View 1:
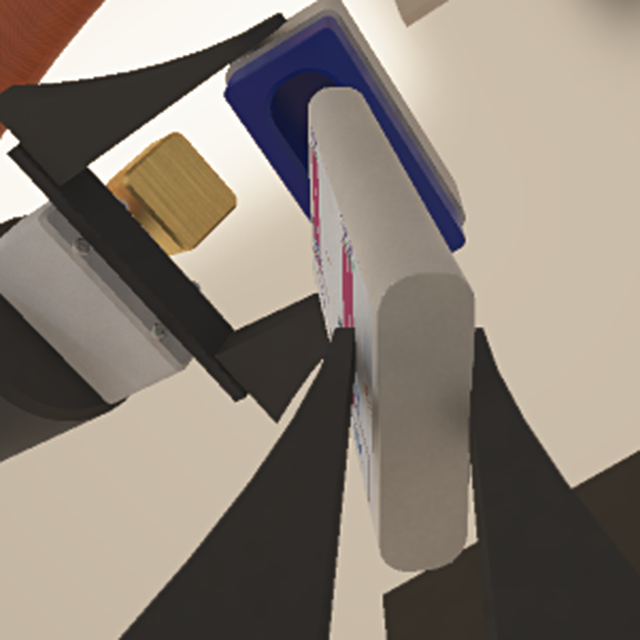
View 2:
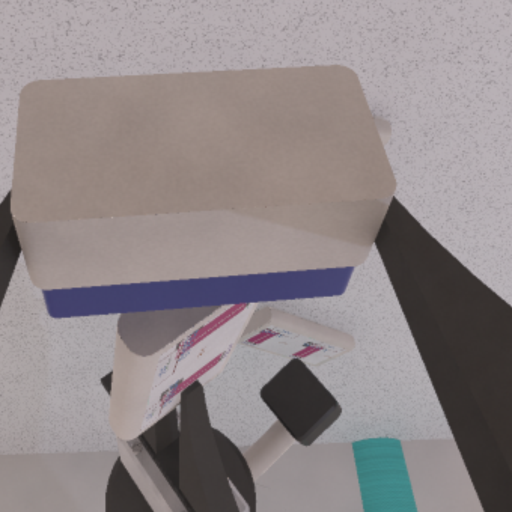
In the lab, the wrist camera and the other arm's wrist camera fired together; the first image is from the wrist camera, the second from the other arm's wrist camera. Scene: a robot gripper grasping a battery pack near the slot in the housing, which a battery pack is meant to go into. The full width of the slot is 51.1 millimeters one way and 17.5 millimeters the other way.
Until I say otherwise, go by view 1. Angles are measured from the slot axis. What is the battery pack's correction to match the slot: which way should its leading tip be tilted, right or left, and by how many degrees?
Right, 8 degrees
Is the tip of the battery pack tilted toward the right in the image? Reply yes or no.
no
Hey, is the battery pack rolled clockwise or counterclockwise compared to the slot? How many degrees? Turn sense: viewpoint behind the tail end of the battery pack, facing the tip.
31 deg clockwise
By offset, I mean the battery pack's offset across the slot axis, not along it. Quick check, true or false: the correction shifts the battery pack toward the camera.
False
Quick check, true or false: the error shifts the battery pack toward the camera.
True
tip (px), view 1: (339, 190)
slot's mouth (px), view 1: (348, 171)
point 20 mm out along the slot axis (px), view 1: (348, 200)
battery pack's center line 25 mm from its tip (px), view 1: (354, 233)
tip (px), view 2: (202, 288)
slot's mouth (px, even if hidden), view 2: (192, 245)
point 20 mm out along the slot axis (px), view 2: (190, 288)
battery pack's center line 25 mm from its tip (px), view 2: (190, 323)
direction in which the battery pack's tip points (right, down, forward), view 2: [0.11, -0.59, -0.80]
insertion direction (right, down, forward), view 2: [0.03, -0.67, -0.74]
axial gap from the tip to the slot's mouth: 19.4 mm
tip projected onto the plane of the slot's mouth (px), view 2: (206, 246)
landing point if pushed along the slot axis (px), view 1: (340, 161)
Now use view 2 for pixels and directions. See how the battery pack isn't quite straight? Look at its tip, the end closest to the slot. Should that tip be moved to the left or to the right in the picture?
Left
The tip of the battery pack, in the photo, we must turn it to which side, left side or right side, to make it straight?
left
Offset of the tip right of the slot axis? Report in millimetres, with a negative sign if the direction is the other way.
3.0
